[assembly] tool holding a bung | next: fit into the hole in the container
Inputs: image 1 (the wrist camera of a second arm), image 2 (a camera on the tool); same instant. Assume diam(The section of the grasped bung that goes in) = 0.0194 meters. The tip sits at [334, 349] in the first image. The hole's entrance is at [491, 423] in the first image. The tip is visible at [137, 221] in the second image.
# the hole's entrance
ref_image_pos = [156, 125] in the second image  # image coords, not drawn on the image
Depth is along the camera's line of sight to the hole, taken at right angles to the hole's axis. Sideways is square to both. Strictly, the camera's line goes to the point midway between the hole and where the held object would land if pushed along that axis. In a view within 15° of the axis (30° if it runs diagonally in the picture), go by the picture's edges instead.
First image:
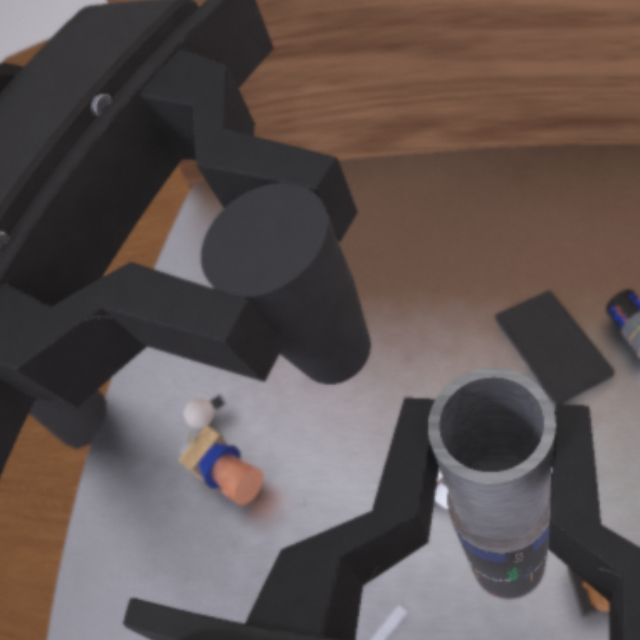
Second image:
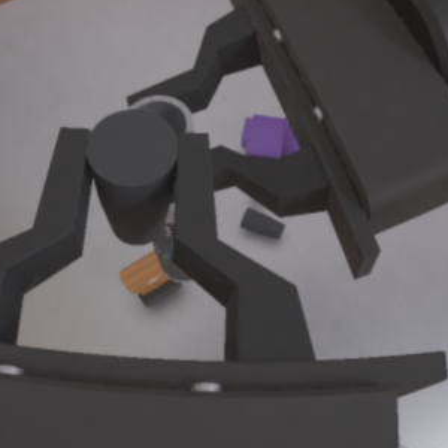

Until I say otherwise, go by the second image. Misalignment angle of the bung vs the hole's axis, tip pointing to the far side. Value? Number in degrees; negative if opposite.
0
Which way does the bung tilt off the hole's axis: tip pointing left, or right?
Left
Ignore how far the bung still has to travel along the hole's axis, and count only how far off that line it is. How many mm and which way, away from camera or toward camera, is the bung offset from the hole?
32.3 mm toward the camera.
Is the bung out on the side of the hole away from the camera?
No
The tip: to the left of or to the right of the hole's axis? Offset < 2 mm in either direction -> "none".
Left
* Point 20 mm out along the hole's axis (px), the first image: [484, 368]
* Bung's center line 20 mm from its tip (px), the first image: [301, 299]
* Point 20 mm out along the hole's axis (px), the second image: [147, 88]
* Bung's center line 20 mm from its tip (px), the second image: [135, 187]
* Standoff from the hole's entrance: 3.7 mm
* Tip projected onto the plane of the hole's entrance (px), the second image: [139, 226]
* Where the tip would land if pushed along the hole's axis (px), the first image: [339, 358]
